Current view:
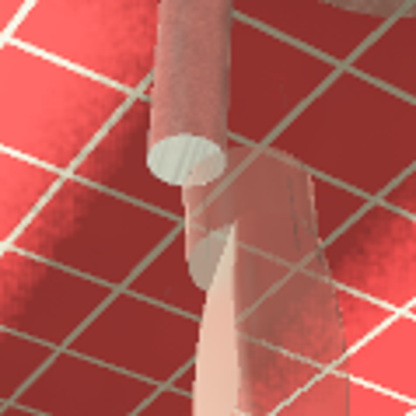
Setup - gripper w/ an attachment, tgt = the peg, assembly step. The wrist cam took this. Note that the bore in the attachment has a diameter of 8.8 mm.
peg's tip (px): (186, 161)
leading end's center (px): (247, 185)
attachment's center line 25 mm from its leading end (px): (267, 394)
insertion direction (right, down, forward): [0.00, -0.88, 0.48]
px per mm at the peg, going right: 9.4
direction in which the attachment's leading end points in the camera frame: [-0.09, -0.87, 0.48]
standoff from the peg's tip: 8.6 mm
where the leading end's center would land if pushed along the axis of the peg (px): (249, 122)
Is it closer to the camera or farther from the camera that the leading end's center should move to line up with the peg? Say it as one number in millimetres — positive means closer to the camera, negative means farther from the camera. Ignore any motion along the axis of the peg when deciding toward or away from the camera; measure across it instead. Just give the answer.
-6.5
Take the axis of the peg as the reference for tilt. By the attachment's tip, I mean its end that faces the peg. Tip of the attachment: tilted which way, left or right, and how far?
5° to the left
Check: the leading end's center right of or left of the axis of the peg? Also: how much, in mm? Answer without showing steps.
right, 6.4 mm
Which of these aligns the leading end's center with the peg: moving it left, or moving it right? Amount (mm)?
left, 6.4 mm
